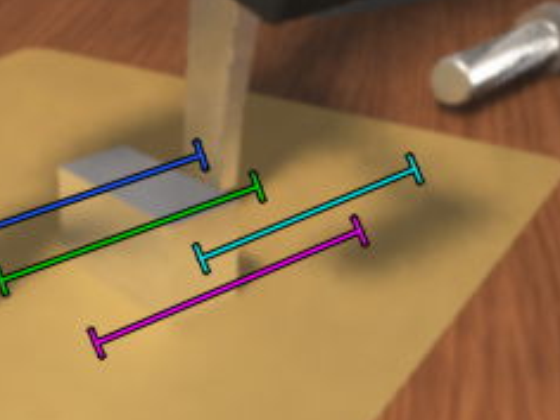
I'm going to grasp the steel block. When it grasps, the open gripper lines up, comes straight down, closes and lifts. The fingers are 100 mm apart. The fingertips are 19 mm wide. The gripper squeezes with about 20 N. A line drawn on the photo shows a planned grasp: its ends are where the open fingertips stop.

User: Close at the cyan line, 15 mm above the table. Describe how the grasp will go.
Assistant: A finger hits the steel block on the way in.
